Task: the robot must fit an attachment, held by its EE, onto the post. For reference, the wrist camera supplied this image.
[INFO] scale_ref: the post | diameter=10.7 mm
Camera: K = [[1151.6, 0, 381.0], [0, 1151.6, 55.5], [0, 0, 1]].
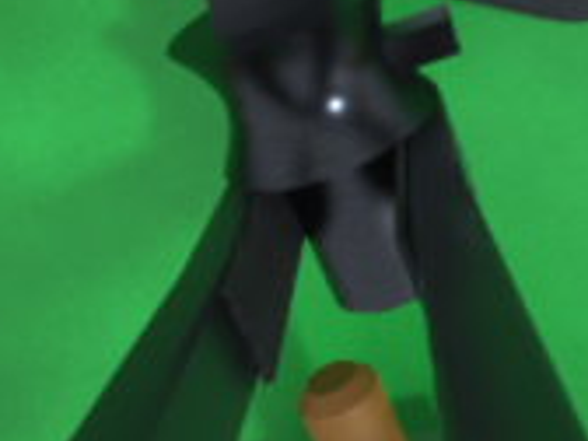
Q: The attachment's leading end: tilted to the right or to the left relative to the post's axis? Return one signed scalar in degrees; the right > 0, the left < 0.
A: 1
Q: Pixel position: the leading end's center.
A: (393,275)
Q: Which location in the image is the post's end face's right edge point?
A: (355,365)
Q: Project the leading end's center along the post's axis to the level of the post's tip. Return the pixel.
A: (418,335)
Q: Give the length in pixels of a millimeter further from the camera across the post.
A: 4.3
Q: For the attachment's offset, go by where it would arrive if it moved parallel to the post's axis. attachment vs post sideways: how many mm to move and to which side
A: 11.8 mm, left
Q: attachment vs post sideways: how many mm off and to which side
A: 11.8 mm, right
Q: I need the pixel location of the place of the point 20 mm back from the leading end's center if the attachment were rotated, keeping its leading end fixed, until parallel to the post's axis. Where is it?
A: (334,133)
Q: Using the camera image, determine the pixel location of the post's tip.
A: (331,377)
